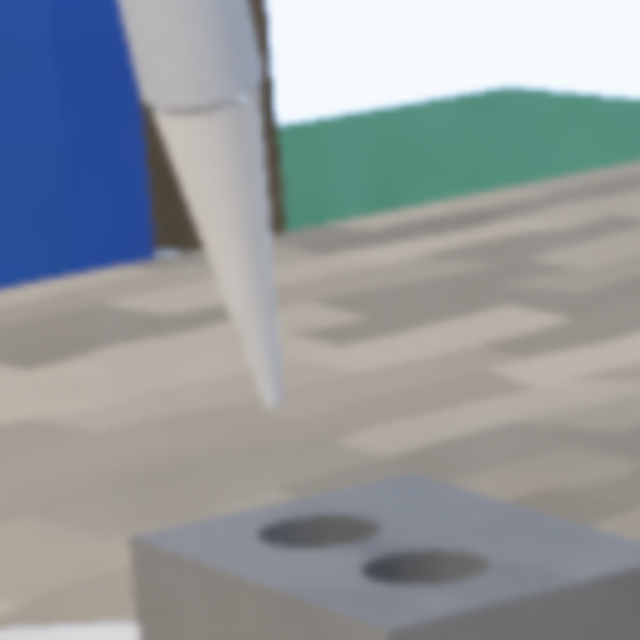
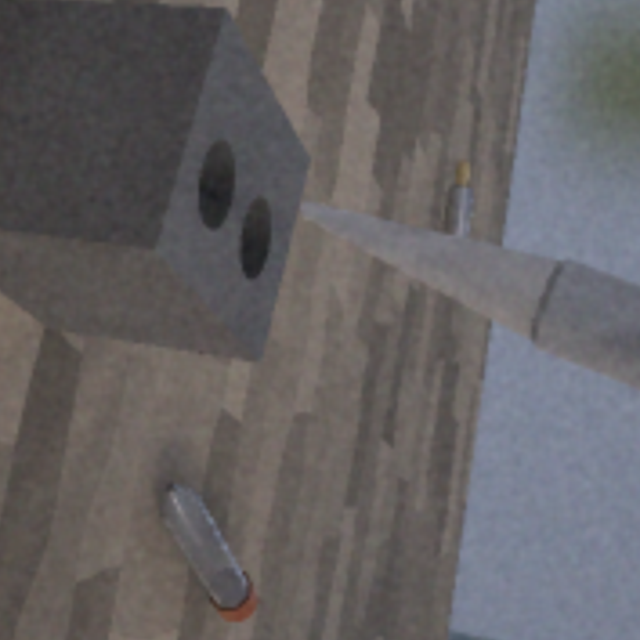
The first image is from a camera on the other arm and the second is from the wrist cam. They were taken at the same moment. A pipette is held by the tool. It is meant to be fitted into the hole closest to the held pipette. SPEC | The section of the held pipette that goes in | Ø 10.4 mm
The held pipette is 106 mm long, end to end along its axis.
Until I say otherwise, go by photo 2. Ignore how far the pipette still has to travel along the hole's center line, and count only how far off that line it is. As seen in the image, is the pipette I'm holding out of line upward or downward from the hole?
downward
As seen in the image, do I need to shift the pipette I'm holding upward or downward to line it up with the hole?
upward
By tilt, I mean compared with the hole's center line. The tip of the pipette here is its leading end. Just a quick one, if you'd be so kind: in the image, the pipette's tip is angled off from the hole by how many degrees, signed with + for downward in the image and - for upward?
-14°
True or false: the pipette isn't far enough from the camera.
True
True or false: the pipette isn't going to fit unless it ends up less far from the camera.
False
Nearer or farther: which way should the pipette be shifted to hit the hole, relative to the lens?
Farther
